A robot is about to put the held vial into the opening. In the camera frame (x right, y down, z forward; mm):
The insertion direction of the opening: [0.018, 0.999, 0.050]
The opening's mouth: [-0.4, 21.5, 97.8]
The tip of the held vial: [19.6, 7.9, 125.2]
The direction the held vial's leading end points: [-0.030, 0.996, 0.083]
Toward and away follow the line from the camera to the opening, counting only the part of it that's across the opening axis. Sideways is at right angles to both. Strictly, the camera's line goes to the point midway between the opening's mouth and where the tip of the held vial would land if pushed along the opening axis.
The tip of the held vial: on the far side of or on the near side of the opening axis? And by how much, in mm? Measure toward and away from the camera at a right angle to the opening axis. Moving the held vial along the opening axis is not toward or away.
29.7 mm to the far side
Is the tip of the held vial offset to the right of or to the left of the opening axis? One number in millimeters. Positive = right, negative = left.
17.8
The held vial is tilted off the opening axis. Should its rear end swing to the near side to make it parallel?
no
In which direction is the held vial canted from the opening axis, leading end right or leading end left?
left
